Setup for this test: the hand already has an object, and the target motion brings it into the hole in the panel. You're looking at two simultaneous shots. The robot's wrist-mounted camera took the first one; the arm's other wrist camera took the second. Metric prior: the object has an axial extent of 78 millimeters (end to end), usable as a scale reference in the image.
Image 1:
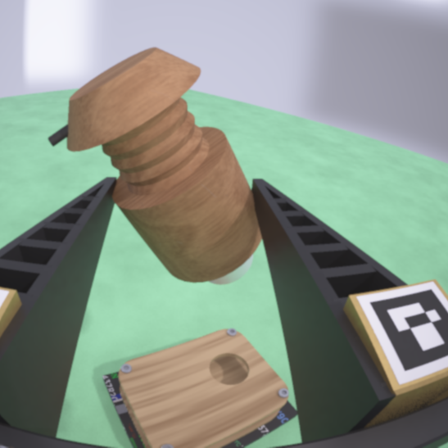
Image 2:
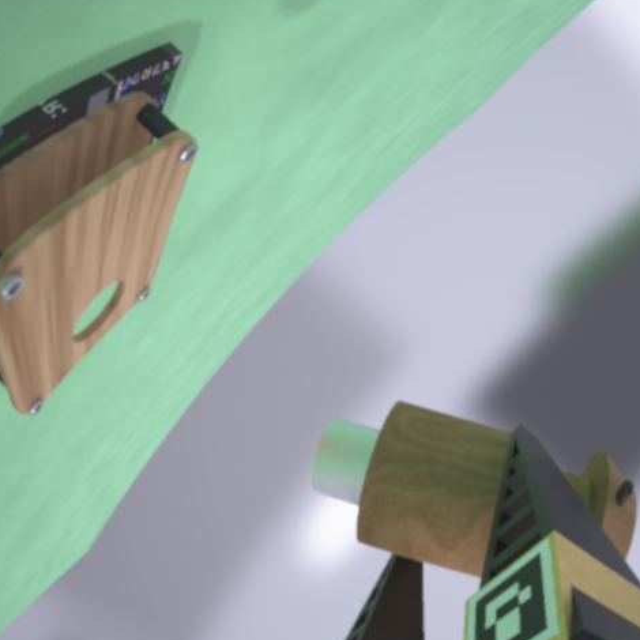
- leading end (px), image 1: [227, 263]
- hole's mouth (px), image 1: [229, 368]
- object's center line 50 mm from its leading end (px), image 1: [162, 157]
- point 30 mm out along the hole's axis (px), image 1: [241, 334]
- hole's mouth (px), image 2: [99, 311]
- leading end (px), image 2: [326, 454]
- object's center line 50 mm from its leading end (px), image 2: [512, 509]
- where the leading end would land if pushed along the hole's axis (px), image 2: [119, 272]
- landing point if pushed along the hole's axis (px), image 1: [202, 367]
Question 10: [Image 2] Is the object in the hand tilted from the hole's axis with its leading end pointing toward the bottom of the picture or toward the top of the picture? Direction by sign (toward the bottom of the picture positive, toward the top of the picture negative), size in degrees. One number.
19
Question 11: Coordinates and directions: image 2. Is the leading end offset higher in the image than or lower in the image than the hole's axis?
higher
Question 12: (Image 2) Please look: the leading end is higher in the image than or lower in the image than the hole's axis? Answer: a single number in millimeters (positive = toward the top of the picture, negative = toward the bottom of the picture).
11
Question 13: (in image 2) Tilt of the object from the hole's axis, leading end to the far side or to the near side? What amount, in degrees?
far side, 27°
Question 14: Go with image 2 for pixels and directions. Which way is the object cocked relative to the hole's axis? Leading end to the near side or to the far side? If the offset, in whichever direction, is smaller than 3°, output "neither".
far side
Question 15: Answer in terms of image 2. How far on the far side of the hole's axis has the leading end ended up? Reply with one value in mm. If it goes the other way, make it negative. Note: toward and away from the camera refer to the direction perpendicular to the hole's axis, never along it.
-8
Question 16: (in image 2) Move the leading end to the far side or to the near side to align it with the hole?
far side
